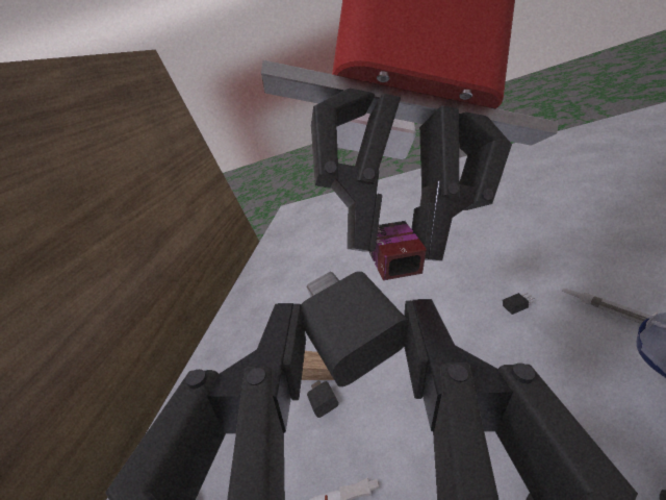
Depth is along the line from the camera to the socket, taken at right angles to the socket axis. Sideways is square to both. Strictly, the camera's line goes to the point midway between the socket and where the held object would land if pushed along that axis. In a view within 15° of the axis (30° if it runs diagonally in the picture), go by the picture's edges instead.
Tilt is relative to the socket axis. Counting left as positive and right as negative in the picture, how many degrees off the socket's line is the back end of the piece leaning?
-16°
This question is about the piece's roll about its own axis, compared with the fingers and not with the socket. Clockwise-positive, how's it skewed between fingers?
-7°
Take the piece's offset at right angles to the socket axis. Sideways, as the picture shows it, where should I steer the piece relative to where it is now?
Further right
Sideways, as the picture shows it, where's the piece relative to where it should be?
Too far left
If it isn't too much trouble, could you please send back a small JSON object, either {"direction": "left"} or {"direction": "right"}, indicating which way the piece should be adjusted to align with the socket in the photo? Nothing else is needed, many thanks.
{"direction": "right"}
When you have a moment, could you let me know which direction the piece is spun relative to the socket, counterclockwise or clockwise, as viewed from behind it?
Counterclockwise
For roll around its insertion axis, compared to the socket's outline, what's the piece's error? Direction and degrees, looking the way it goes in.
Counterclockwise 9°
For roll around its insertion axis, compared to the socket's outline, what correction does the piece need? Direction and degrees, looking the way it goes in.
Clockwise 9°
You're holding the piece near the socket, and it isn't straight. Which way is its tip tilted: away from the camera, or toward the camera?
toward
